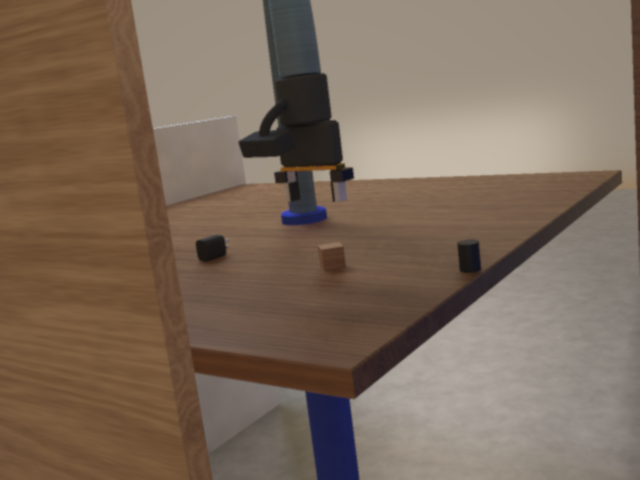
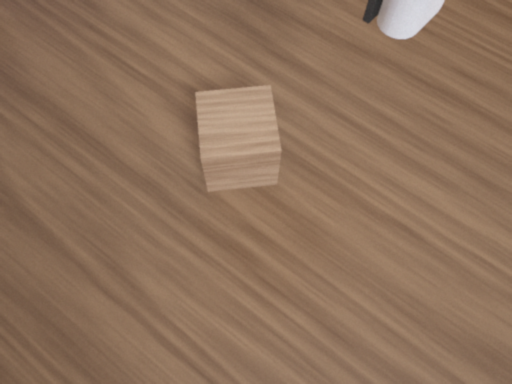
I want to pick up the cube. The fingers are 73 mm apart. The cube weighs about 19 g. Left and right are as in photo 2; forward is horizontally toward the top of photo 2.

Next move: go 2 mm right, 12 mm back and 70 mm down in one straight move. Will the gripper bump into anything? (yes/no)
no
